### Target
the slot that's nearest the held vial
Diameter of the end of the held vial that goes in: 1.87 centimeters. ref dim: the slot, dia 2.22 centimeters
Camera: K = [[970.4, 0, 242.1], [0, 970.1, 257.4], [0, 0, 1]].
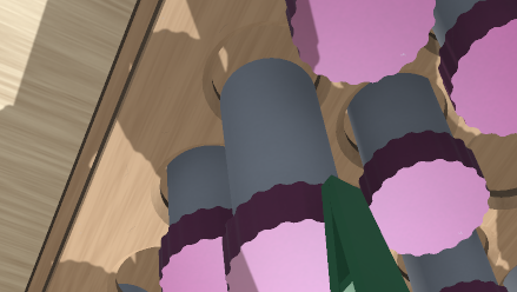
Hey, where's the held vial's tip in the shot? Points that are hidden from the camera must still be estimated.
[267, 97]

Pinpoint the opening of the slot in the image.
[267, 80]

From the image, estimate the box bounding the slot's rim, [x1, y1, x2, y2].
[212, 30, 322, 126]

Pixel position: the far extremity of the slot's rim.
[276, 125]

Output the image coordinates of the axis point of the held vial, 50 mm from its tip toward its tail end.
[300, 271]

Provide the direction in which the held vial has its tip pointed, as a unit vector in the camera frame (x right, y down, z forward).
[-0.08, -0.67, 0.74]

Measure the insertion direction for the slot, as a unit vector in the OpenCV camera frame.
[-0.08, -0.67, 0.74]

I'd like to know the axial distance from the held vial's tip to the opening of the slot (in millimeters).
7.3 mm

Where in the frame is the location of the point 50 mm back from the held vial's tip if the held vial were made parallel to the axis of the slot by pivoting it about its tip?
[300, 271]

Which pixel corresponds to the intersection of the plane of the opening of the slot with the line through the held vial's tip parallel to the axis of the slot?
[263, 77]

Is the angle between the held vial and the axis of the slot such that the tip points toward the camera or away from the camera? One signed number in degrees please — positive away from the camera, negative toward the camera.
0.0

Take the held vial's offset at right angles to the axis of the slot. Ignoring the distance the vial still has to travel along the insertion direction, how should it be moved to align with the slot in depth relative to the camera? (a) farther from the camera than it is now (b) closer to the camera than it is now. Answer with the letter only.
a

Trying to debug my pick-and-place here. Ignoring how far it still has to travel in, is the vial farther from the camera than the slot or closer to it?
Closer

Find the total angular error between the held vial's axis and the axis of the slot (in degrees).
0.0°
